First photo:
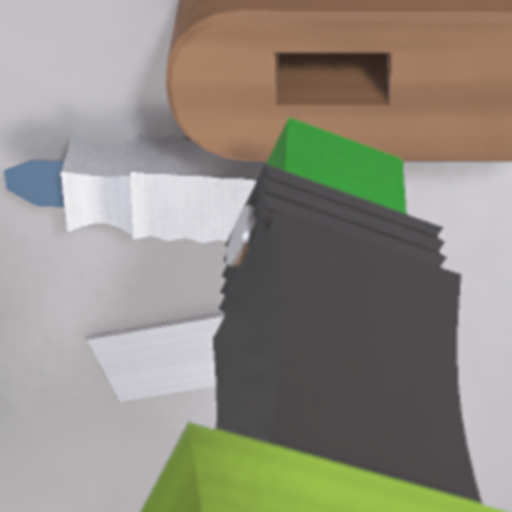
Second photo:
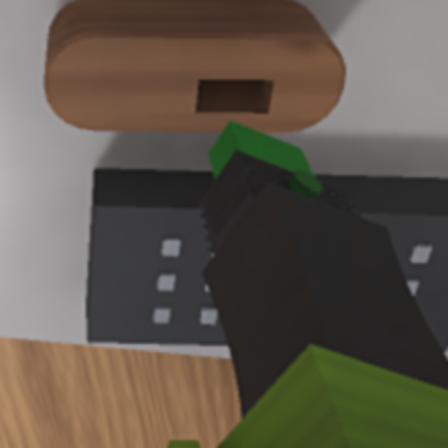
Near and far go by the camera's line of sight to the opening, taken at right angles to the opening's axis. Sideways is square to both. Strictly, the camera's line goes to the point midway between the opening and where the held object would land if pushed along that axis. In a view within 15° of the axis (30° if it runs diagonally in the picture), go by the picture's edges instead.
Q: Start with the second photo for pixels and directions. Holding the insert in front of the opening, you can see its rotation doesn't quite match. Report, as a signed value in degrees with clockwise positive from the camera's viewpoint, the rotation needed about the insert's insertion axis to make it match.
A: -24 degrees

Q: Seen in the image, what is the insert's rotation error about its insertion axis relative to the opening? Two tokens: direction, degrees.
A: clockwise 24

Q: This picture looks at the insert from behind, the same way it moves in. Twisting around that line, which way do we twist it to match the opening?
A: Counterclockwise.
